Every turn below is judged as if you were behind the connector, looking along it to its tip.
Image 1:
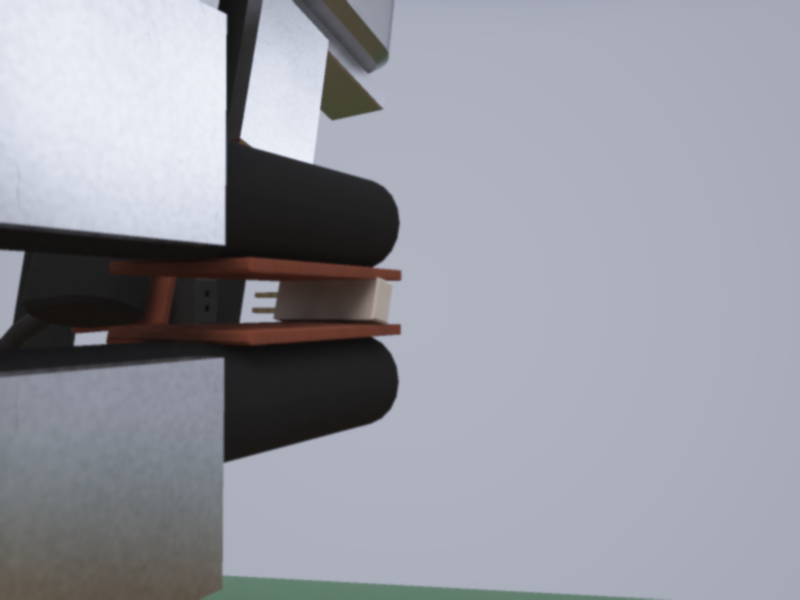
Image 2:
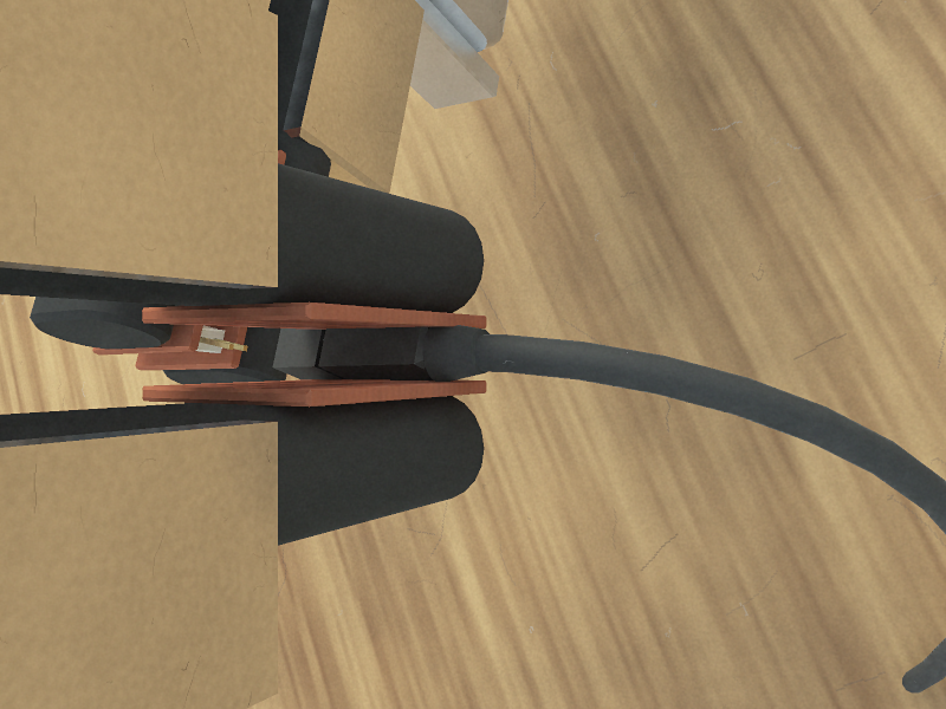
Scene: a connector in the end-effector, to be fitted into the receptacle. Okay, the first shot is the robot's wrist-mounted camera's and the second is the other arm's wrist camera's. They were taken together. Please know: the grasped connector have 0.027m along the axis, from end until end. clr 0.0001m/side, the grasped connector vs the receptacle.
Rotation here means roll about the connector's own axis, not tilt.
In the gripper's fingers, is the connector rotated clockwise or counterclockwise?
Clockwise
